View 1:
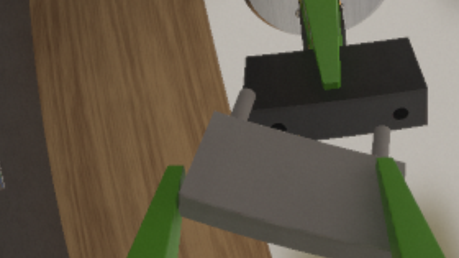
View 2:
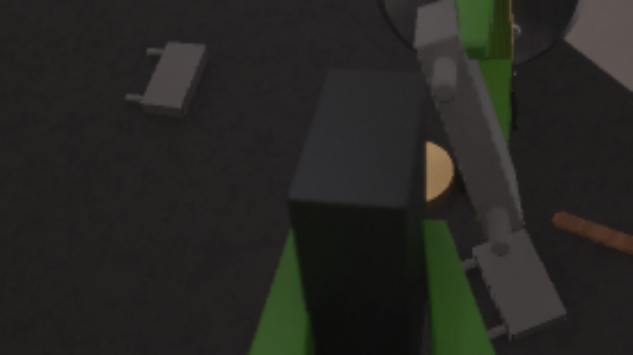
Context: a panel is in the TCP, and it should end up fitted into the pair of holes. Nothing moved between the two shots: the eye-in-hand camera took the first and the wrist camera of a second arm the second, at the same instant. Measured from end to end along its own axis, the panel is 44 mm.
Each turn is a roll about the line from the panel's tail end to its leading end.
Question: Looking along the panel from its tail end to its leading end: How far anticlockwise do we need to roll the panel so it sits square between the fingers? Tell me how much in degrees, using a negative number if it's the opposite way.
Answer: 13

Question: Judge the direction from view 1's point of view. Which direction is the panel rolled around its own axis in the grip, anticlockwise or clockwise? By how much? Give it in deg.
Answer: clockwise, 13°

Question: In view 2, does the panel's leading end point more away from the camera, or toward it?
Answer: toward

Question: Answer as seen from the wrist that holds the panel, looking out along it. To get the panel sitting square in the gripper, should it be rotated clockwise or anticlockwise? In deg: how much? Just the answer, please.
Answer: anticlockwise, 13°

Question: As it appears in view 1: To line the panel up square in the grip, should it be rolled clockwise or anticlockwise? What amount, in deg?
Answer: anticlockwise, 13°
